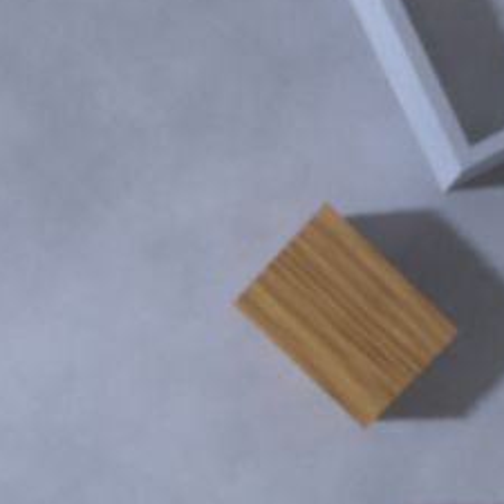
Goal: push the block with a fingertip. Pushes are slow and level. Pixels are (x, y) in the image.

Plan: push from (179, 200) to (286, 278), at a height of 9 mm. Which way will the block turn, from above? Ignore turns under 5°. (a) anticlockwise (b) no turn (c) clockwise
b
